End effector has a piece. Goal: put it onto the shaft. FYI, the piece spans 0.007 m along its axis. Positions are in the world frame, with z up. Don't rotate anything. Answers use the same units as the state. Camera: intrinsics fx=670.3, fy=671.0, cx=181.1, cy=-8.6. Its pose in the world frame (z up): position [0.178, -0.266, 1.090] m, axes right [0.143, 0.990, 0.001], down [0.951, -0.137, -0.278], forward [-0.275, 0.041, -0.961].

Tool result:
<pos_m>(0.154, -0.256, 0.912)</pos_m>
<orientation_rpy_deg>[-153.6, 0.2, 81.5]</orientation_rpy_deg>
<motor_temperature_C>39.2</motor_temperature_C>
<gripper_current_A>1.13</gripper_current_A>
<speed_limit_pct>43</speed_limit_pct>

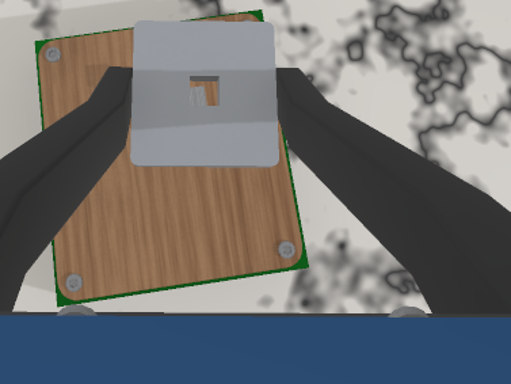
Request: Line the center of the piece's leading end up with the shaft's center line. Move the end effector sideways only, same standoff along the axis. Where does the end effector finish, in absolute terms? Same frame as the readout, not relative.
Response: (0.151, -0.257, 0.912)

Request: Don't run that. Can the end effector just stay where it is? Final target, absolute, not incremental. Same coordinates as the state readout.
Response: (0.154, -0.256, 0.912)
